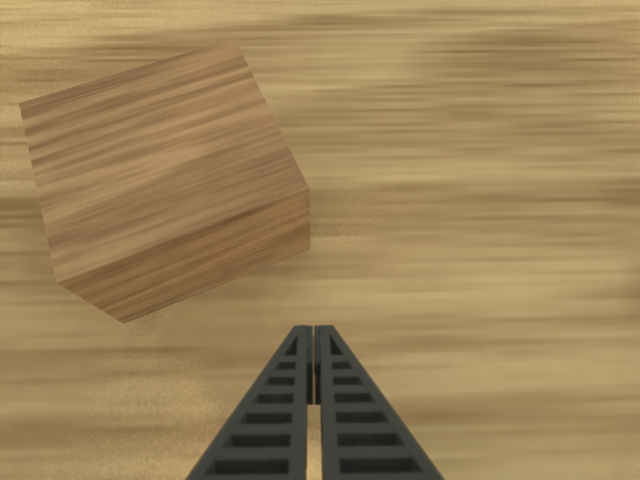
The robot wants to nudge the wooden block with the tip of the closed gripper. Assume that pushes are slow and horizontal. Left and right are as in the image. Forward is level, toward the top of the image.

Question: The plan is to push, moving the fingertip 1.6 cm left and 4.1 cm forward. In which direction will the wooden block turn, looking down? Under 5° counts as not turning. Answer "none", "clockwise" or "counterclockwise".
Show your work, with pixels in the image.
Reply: The push goes from (313, 345) to (257, 197).
In the image, it goes mostly up.
The center of mass is at (178, 182). Projected to the push's height, it's at (176, 178).
The push's line passes right of the center of mass.
Pushing up, right of the center of mass, turns it counterclockwise.
Answer: counterclockwise

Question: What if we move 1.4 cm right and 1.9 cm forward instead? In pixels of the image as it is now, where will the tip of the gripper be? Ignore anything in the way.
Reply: (367, 271)

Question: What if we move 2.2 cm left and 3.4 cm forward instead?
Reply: (235, 218)

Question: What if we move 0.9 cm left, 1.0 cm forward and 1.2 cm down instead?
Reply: (279, 317)

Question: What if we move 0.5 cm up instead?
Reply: (313, 340)

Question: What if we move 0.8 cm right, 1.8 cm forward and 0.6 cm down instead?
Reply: (343, 283)
